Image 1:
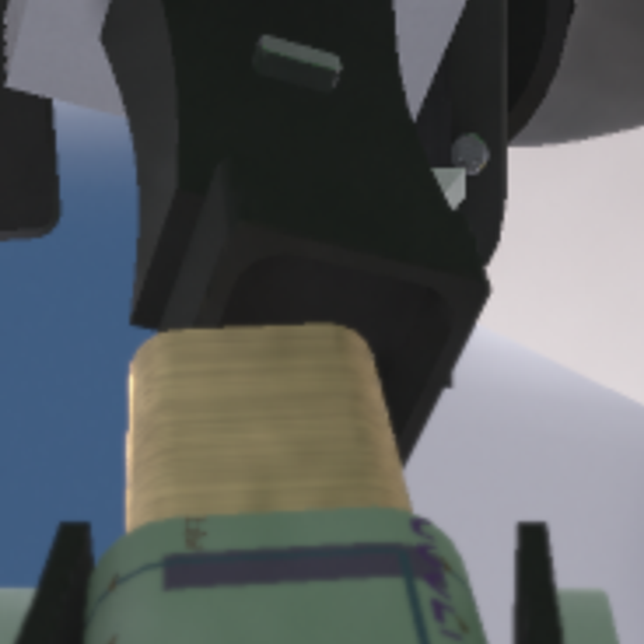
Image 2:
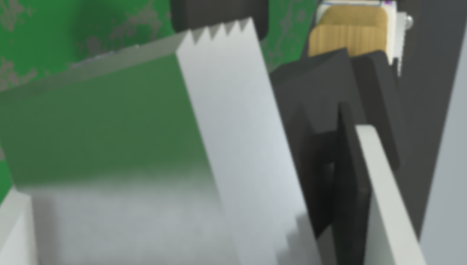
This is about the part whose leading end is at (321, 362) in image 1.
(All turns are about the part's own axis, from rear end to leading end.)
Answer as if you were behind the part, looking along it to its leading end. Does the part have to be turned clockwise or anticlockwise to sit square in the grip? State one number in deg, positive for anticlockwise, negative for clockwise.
-18
